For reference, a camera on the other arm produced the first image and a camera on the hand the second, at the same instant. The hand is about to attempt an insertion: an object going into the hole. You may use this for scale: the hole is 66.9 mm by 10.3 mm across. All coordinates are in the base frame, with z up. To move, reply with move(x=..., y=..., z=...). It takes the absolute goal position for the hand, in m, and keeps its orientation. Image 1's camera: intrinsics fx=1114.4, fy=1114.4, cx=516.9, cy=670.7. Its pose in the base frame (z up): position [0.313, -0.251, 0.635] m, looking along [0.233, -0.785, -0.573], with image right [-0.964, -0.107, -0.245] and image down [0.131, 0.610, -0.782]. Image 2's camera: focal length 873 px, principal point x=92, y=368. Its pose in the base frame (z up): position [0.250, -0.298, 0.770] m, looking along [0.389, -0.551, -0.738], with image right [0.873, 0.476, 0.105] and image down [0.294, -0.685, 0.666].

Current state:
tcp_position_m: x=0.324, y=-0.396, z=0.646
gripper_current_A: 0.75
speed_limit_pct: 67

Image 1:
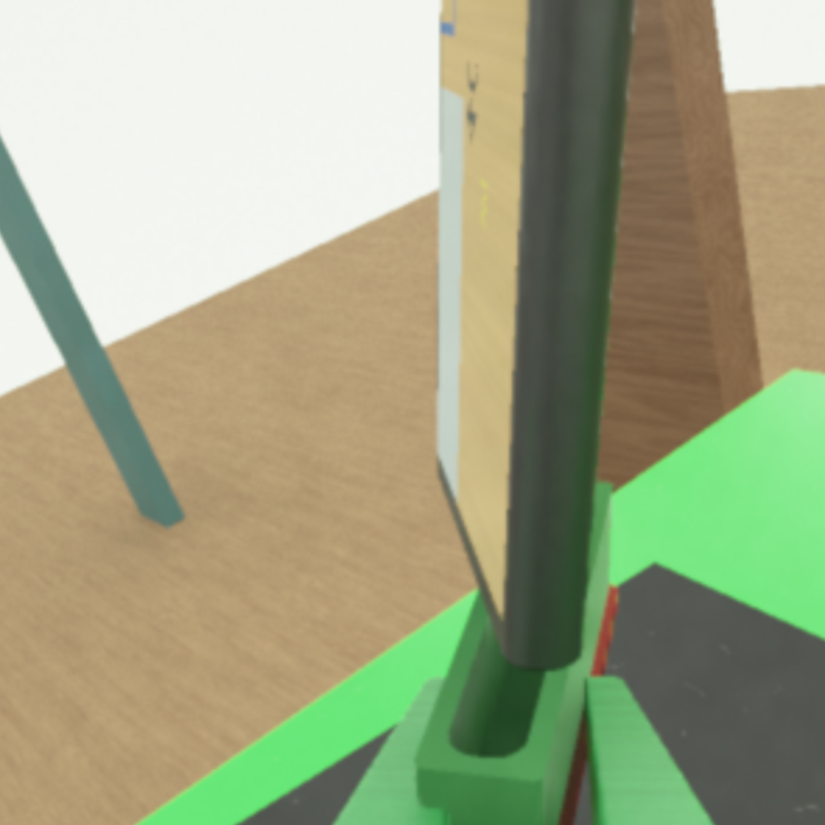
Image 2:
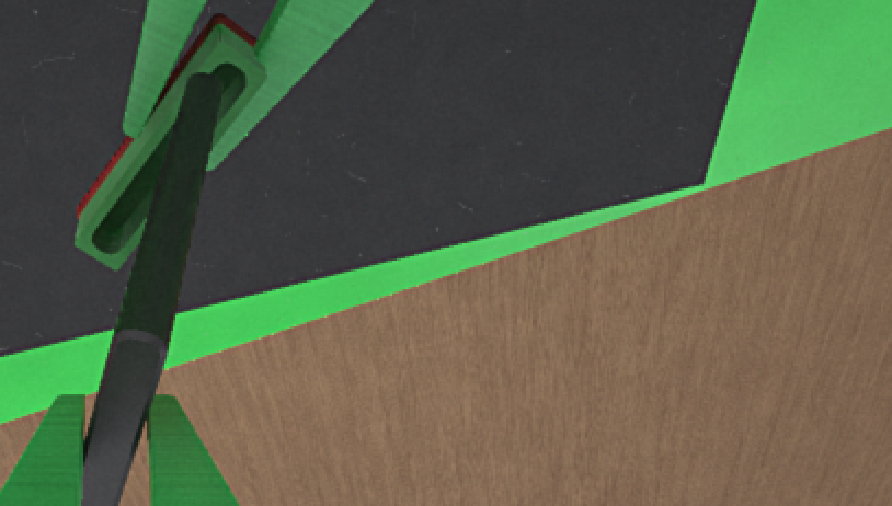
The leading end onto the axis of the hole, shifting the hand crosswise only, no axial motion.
move(x=0.320, y=-0.396, z=0.645)

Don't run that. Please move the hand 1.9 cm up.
move(x=0.324, y=-0.396, z=0.665)
